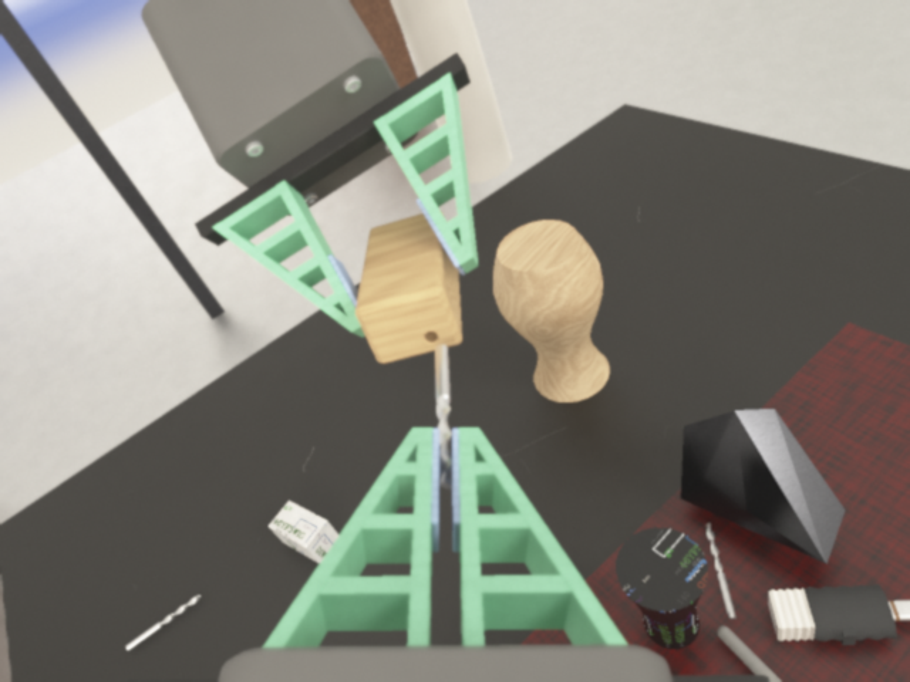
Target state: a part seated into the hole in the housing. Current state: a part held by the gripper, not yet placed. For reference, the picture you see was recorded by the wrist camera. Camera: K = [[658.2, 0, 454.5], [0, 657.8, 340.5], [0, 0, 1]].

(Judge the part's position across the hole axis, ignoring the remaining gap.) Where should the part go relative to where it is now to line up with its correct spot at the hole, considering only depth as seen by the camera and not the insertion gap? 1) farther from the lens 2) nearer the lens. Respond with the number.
1
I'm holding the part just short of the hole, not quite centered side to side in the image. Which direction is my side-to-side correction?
Leftward.
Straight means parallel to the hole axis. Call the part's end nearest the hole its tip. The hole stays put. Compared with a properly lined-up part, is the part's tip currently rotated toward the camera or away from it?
The tip is rotated 2° away from the camera.
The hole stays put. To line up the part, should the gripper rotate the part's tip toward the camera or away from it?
Rotate the tip 2° toward the camera.
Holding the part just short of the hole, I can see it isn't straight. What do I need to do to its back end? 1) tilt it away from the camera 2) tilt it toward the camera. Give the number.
1
